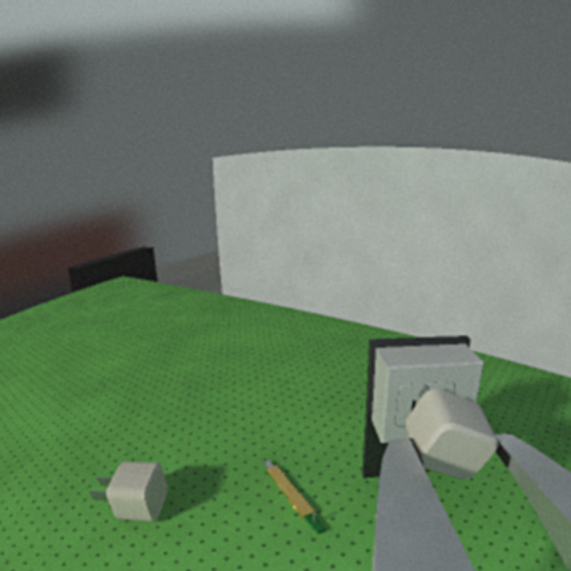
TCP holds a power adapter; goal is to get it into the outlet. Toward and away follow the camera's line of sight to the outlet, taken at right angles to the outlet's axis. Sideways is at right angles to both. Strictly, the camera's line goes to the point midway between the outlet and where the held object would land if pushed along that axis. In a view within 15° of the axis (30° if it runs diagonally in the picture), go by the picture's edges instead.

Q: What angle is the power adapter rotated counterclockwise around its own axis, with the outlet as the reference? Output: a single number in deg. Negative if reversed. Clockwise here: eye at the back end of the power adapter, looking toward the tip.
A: -24
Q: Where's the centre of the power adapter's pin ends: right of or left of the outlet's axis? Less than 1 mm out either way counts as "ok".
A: right
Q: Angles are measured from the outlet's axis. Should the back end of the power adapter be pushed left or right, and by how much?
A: Right, 8°
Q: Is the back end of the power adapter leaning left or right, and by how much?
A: Left, 8°
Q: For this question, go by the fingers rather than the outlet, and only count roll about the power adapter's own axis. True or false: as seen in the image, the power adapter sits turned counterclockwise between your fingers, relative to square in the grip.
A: False
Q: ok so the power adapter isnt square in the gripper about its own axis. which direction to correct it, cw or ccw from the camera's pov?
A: ccw
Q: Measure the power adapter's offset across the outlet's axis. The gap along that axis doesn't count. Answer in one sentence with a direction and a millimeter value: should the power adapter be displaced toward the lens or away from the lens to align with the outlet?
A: It should be displaced 9 mm away from the lens.
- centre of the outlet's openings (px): (425, 404)
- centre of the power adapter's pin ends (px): (434, 393)
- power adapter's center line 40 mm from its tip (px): (457, 451)
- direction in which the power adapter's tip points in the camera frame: [-0.01, -0.56, 0.83]
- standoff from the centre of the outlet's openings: 8 mm
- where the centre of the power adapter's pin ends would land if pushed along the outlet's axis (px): (428, 385)
